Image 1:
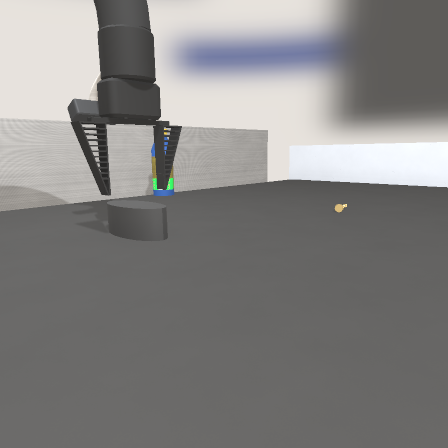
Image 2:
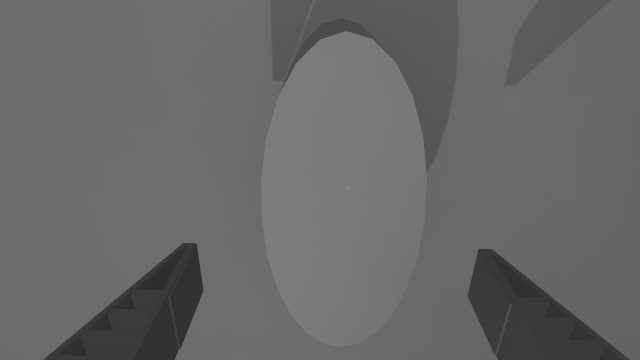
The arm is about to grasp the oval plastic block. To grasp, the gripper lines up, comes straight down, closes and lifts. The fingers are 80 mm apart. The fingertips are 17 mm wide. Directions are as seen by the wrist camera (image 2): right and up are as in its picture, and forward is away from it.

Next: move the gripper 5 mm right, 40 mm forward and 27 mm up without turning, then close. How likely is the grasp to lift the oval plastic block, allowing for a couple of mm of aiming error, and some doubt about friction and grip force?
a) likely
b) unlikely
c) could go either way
a

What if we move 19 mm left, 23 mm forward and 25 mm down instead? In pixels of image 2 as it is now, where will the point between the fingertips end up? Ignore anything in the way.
(279, 325)

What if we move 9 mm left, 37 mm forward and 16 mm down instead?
(310, 289)

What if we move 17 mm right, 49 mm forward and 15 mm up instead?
(373, 208)

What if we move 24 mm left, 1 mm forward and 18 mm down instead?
(256, 331)
